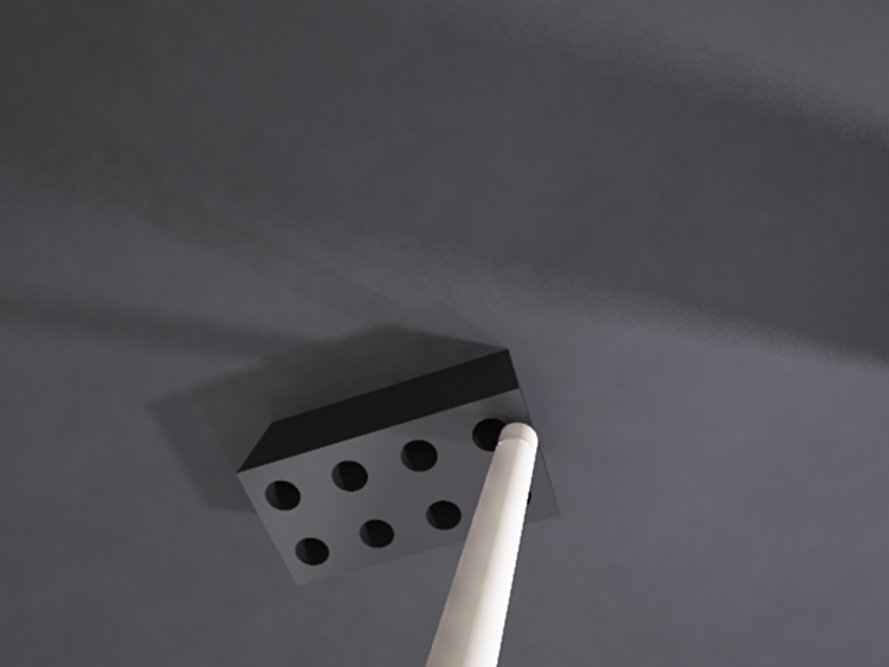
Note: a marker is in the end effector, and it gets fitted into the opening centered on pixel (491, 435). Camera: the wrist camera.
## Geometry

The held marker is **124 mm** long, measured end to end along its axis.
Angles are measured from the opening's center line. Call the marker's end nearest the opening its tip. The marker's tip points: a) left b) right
b
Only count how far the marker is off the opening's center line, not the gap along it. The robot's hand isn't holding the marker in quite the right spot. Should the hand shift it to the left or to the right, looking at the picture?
It should shift it to the left.
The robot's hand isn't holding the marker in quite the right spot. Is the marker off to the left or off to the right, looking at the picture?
It's off to the right.
